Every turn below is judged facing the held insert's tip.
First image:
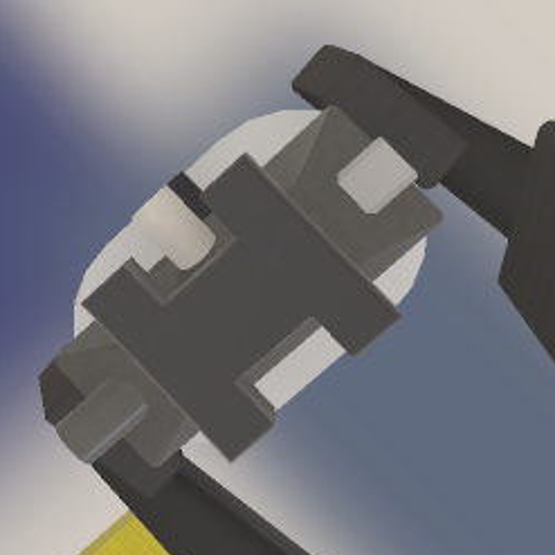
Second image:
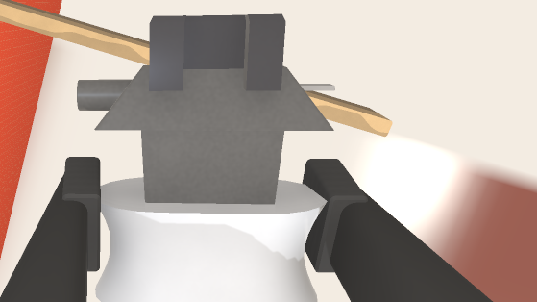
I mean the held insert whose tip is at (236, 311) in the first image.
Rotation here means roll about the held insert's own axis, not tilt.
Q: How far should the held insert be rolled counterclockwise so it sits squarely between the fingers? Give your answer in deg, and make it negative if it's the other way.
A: +7
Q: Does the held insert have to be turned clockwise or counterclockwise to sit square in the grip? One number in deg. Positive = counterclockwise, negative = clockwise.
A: +7
